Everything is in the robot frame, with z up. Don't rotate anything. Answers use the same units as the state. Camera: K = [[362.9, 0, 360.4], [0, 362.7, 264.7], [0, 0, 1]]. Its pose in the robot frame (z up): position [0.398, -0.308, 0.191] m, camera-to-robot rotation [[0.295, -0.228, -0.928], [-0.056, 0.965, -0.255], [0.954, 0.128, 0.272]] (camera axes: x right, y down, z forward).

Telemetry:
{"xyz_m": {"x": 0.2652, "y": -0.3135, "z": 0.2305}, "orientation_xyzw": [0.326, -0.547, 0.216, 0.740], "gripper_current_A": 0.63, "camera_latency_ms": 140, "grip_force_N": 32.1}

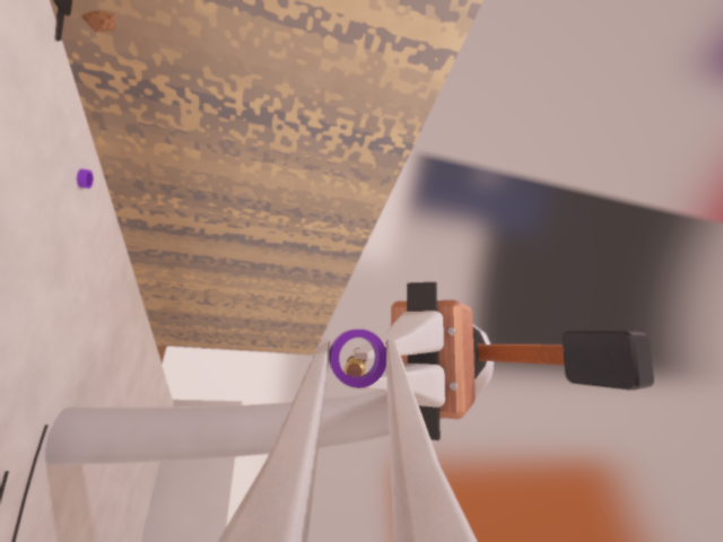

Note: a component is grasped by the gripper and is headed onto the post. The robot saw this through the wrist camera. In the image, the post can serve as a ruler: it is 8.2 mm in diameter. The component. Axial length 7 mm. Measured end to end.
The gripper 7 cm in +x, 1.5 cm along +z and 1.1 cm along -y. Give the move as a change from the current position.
{"x": 0.0700, "y": -0.0110, "z": 0.0150}
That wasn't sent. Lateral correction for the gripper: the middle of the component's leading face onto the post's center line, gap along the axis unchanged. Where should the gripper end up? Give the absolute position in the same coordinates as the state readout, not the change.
{"x": 0.2647, "y": -0.3077, "z": 0.2302}
